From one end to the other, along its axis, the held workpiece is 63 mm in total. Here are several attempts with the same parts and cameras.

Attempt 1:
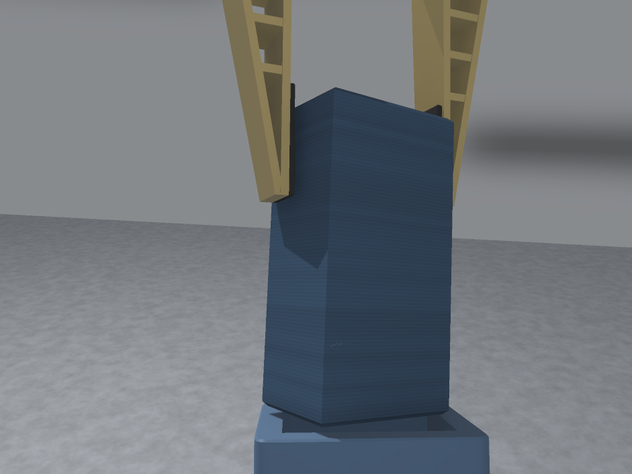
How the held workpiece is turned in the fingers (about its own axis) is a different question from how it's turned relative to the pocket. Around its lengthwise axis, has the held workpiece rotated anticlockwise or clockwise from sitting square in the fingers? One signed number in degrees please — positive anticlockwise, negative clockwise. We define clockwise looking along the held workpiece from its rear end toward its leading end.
10.3

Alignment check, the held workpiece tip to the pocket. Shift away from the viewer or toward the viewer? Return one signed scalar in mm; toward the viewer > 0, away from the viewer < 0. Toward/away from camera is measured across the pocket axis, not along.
3

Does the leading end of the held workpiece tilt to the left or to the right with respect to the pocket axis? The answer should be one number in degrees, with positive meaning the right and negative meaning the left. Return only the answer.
-2.2

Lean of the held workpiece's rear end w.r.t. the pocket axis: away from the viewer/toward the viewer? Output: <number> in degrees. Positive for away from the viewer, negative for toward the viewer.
0.9

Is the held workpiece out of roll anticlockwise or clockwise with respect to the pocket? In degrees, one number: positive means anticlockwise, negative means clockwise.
30.0

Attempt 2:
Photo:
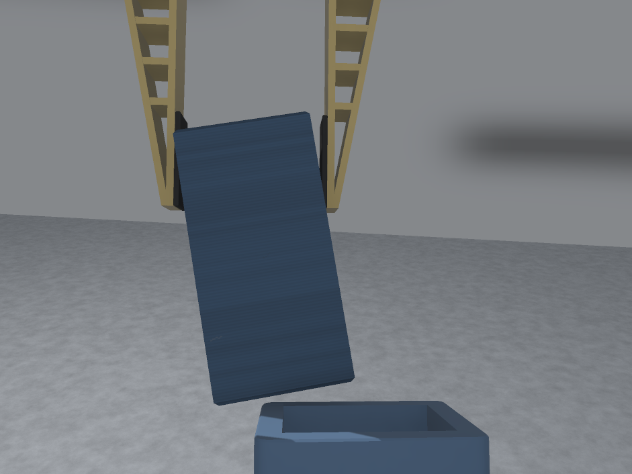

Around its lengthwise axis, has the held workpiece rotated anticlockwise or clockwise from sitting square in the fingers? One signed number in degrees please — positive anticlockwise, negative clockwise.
0.0

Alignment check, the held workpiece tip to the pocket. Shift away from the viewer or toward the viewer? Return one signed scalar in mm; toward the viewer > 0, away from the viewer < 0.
21

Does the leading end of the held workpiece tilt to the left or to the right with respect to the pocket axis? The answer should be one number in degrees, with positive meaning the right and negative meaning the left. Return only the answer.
9.6

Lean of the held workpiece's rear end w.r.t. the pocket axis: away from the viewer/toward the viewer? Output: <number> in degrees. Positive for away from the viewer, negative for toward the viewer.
-0.2

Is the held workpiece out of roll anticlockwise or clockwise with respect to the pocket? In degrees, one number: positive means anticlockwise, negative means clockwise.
0.7

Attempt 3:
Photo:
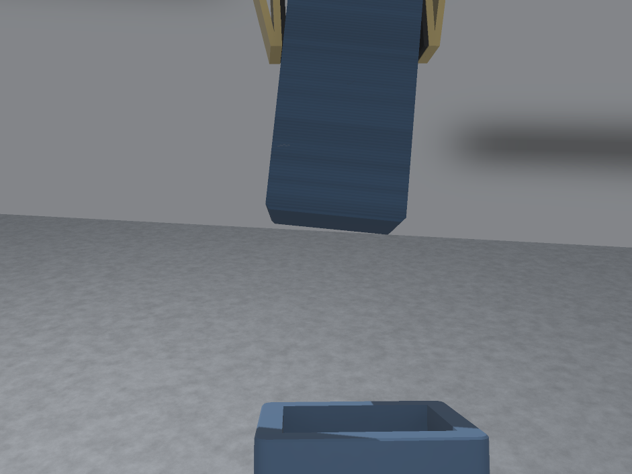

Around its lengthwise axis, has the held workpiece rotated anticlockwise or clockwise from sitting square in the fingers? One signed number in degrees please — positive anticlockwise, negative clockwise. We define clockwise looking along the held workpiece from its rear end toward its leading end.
-5.2

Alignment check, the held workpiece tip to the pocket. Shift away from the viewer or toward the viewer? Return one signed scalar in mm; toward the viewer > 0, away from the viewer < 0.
19

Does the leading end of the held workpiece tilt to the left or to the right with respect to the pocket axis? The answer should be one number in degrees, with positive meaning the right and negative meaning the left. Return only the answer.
-5.3

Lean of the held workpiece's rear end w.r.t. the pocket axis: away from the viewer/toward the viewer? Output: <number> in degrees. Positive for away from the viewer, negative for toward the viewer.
2.9

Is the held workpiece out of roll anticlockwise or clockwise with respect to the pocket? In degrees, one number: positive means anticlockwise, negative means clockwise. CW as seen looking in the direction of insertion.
-1.7

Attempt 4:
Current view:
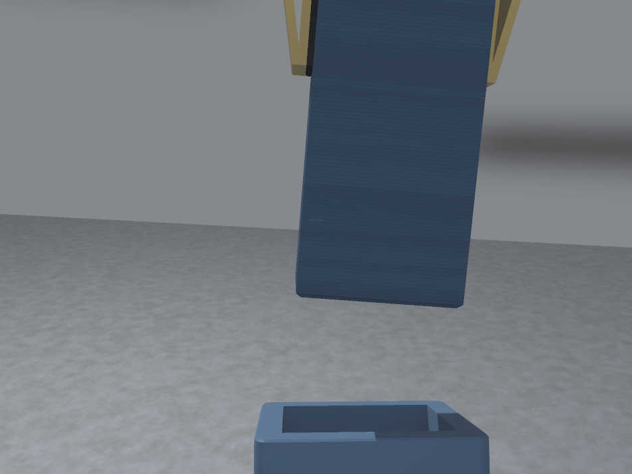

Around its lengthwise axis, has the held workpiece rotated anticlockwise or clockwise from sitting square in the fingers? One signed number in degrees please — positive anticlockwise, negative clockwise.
0.0

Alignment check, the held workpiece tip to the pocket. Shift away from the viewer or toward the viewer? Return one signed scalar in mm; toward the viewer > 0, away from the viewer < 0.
0

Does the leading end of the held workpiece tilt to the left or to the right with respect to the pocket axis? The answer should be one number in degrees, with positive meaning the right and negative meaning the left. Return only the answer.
-5.4

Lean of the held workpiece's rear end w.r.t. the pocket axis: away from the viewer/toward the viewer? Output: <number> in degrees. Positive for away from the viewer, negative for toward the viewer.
-9.5

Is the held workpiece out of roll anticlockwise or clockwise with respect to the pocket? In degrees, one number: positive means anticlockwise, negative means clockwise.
0.0

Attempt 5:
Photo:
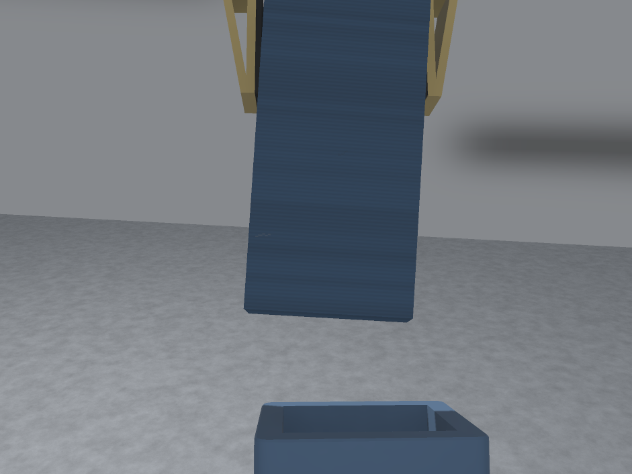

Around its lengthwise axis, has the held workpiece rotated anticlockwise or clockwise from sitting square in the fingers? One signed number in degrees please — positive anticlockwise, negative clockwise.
-0.1

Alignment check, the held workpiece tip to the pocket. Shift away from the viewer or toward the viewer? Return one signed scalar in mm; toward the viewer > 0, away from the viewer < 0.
-1

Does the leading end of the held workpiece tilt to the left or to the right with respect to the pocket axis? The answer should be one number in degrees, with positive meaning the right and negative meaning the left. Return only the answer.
-3.6

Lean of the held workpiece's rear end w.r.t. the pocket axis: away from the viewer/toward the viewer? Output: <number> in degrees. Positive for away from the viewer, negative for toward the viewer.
-2.5

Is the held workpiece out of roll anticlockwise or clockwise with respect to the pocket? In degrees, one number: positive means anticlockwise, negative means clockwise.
0.0

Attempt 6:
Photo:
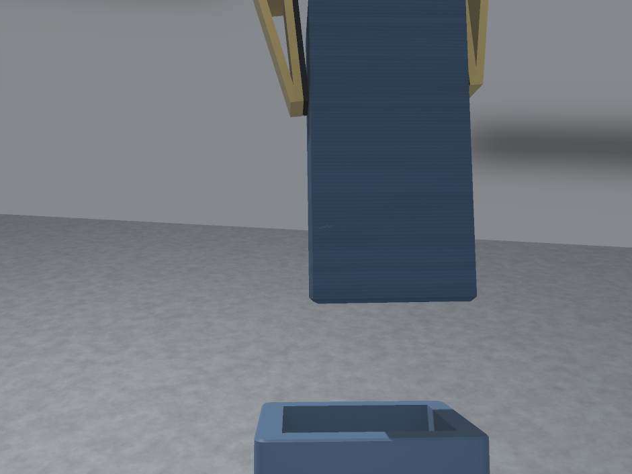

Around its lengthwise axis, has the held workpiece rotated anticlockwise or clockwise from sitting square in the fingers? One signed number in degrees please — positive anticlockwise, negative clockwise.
0.0

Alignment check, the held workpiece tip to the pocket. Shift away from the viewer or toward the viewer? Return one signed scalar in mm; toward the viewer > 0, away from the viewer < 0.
3

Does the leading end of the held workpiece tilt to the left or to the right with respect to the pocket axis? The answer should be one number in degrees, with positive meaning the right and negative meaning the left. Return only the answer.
0.9

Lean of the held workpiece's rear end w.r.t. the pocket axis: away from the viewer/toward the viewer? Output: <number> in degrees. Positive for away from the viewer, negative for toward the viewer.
0.1

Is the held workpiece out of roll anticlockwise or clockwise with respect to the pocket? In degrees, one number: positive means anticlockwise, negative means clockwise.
0.0

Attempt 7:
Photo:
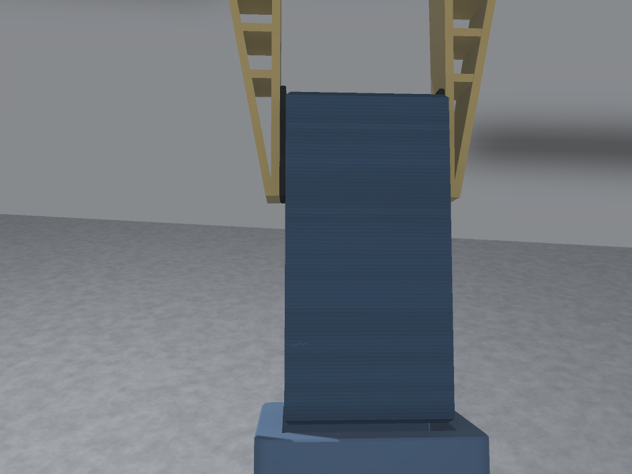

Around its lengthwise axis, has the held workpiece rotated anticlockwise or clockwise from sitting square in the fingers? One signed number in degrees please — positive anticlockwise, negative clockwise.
0.0

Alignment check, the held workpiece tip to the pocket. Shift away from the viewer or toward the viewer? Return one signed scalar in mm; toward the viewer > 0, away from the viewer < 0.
0

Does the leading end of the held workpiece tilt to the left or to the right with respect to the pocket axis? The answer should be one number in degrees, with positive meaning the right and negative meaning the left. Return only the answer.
0.0

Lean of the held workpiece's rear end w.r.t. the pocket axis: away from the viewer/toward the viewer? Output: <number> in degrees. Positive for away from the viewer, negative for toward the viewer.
0.0

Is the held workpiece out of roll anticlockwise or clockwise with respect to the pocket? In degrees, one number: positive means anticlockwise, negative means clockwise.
0.0

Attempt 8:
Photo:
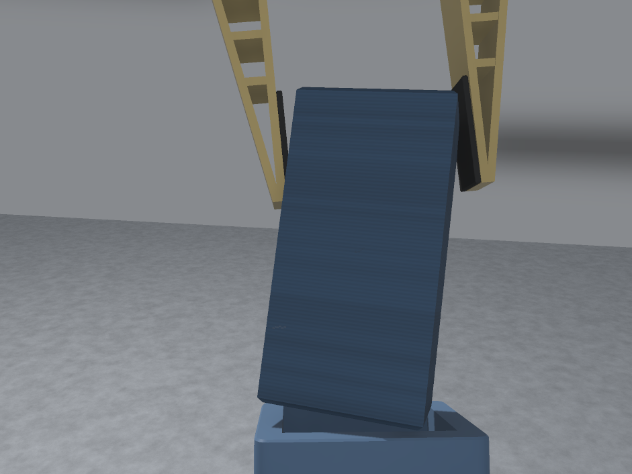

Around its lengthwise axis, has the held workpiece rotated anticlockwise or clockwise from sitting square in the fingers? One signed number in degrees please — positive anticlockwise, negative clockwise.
-17.9

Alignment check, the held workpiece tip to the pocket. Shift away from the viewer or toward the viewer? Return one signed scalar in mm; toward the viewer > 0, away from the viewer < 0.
0

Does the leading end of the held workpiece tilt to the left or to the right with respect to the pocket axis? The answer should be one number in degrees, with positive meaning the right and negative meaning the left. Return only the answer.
-6.9

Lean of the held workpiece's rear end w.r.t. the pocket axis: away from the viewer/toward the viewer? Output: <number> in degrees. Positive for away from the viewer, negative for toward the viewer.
0.5

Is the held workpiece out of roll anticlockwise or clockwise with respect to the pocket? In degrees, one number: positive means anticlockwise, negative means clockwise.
-17.8
